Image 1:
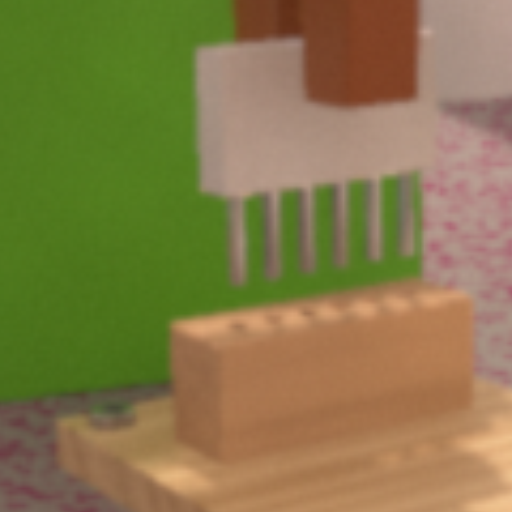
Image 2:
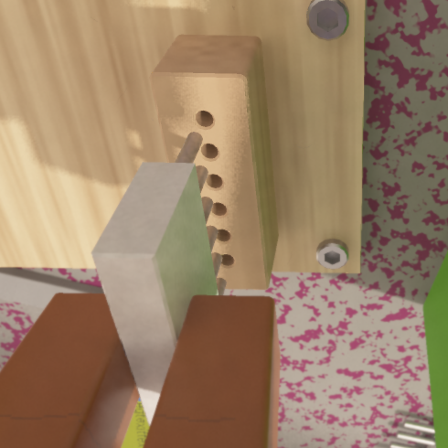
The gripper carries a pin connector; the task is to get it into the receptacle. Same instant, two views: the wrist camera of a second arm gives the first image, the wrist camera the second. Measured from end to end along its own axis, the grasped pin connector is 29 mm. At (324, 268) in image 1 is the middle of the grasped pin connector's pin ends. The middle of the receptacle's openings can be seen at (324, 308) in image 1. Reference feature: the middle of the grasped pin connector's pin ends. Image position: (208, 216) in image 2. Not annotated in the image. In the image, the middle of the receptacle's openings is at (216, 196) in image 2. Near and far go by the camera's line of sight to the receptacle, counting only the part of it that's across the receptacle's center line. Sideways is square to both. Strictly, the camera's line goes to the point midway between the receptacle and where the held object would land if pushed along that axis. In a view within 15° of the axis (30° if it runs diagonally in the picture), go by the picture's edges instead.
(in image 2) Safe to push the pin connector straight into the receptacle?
Yes. It's lined up and straight, so push it straight in.

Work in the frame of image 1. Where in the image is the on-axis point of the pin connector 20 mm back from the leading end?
(320, 112)

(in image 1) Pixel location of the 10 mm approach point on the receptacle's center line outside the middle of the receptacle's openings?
(322, 232)

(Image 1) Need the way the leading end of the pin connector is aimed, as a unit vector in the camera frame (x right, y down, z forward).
[0.02, 0.98, 0.20]

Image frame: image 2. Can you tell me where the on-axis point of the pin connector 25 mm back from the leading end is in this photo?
(164, 339)

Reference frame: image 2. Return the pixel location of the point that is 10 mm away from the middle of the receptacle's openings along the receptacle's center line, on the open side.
(202, 235)

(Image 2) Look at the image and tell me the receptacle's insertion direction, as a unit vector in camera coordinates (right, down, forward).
[0.01, -0.64, 0.77]

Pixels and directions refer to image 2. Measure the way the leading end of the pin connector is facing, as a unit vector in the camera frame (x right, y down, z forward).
[0.01, -0.64, 0.77]

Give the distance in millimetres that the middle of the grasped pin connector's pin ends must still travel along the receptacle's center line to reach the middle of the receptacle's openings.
5.3 mm

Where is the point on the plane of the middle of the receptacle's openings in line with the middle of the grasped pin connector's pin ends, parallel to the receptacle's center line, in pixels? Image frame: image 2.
(215, 197)

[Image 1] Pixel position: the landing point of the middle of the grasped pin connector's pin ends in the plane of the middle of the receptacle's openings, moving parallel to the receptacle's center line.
(325, 308)
